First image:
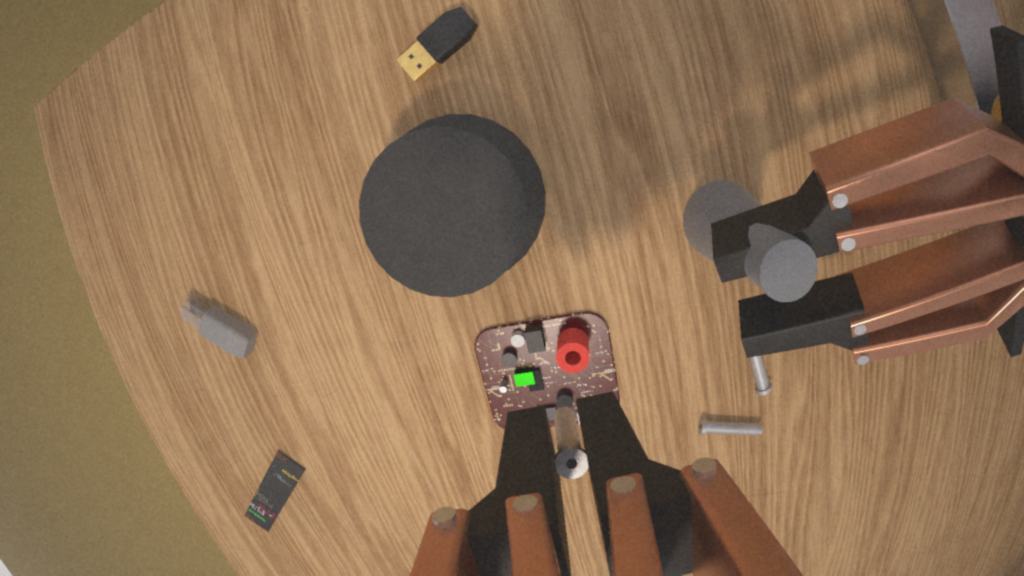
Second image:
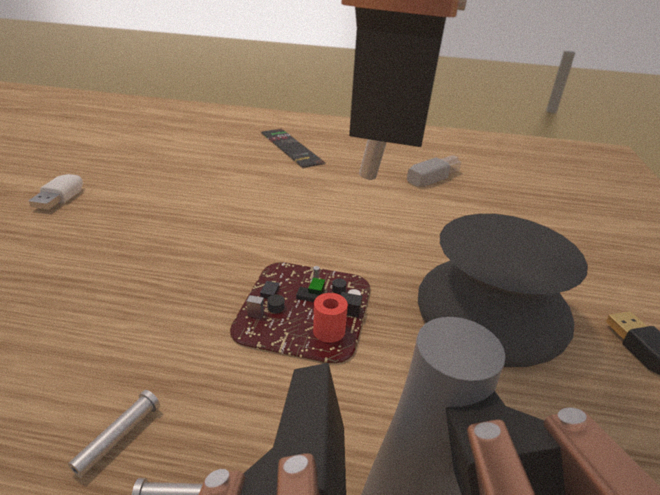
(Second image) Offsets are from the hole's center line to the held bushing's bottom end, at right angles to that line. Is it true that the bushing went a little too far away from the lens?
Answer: No
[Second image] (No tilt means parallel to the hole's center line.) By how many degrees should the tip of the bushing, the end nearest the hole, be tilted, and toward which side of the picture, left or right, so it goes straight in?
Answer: 8° to the right
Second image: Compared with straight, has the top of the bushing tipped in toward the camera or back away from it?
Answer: It has tipped 8 degrees in toward the camera.
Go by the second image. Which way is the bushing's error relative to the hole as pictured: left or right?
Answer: Right
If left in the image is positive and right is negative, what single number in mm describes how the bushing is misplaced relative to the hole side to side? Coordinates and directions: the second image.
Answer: -9.9 mm
